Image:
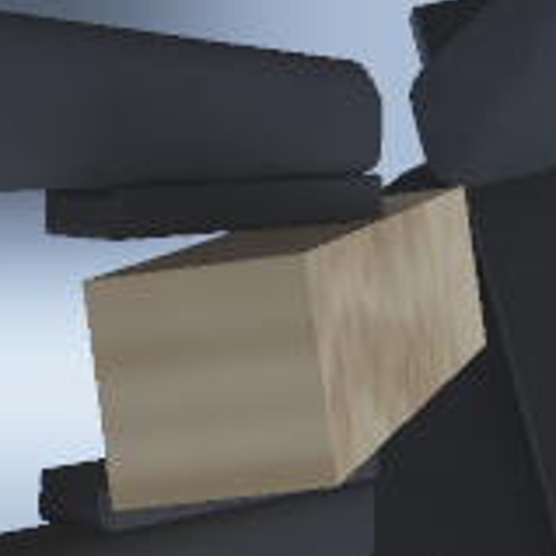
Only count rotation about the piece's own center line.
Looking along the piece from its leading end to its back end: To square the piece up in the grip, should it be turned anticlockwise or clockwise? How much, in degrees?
Anticlockwise, 9°
